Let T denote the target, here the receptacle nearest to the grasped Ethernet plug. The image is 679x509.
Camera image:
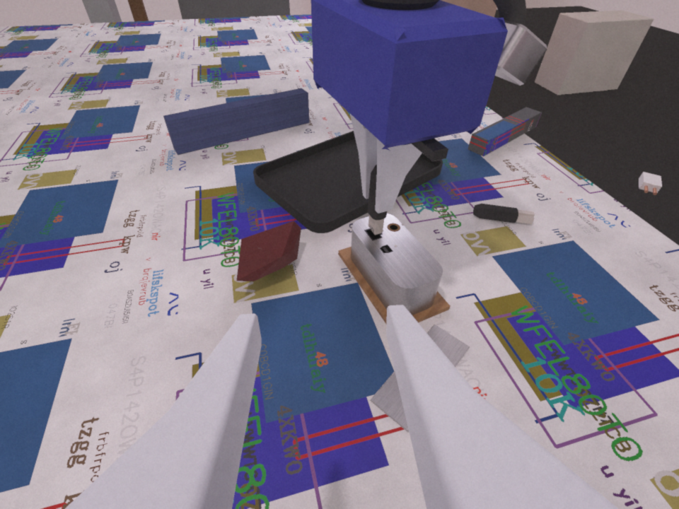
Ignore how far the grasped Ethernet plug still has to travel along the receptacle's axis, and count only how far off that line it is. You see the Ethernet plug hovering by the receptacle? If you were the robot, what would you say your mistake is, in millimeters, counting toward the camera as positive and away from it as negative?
-2.9 mm

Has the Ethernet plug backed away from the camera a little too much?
Yes

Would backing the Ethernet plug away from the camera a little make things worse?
Yes

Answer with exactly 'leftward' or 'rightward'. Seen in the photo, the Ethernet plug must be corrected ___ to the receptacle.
leftward

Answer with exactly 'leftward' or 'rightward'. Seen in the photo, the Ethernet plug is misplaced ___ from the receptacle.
rightward

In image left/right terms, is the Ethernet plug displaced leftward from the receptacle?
No
